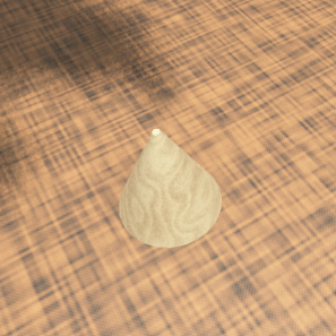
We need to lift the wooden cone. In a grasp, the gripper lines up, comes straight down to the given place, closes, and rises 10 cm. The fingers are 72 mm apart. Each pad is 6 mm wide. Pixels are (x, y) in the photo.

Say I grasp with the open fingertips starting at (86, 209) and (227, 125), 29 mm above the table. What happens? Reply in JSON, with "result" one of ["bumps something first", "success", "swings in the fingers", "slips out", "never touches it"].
{"result": "success"}
